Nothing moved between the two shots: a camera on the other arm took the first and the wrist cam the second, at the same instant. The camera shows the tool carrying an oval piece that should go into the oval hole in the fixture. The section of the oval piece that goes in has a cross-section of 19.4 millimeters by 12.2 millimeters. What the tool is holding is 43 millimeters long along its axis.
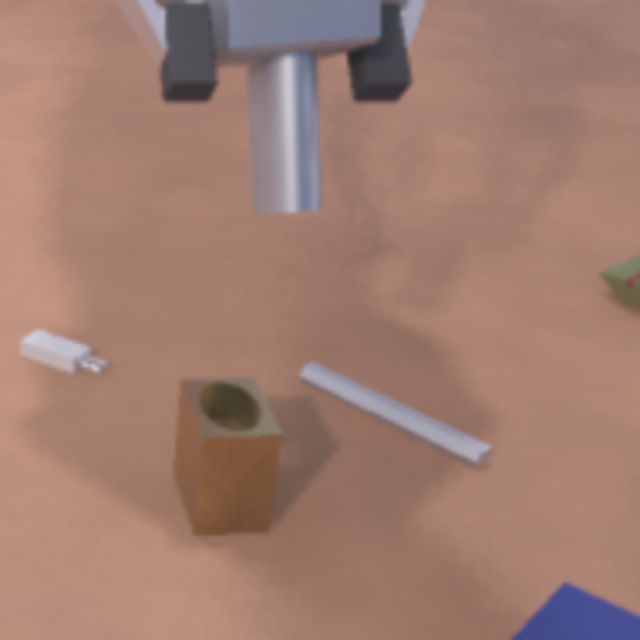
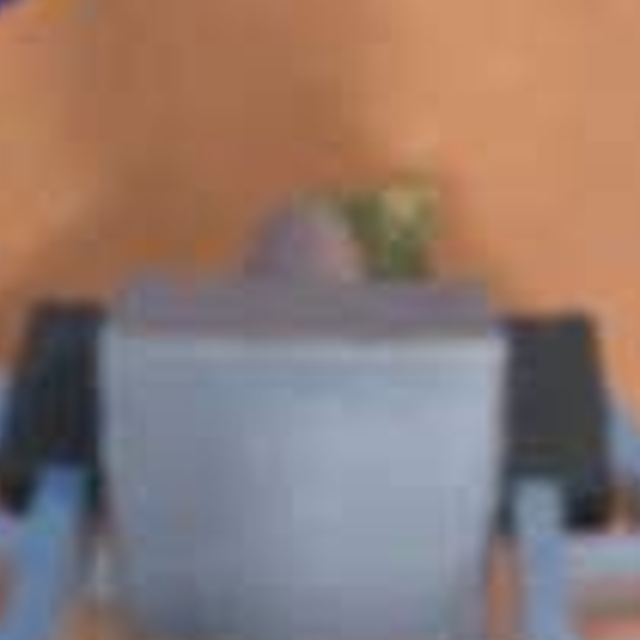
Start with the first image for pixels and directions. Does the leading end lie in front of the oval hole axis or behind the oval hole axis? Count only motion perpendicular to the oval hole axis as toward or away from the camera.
behind

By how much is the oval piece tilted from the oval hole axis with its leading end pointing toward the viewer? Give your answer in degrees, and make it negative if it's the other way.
19

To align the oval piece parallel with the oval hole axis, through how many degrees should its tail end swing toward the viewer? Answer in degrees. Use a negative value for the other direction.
19

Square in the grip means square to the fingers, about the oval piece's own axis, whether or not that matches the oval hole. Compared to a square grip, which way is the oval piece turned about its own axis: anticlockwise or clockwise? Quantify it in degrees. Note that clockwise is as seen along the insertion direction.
1° clockwise

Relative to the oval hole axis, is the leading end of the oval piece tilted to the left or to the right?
right

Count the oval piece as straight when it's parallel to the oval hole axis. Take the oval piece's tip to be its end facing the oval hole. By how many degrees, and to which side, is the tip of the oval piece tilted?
8° to the right

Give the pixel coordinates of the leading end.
(286, 210)

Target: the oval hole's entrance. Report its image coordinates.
(229, 406)

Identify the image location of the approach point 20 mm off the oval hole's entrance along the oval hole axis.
(238, 322)

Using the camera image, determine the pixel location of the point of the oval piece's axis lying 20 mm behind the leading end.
(283, 105)

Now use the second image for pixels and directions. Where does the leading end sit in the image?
(302, 293)

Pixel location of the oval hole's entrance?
(369, 278)

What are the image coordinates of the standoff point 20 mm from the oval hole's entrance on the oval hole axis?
(371, 283)

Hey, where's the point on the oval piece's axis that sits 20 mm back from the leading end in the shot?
(302, 380)

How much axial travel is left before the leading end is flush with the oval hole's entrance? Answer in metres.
0.044 m

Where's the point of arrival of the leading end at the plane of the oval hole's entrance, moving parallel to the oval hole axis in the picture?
(314, 280)

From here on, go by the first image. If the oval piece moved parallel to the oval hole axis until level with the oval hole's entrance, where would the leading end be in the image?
(262, 403)

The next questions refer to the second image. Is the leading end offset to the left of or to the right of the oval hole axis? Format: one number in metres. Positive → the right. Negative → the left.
-0.007
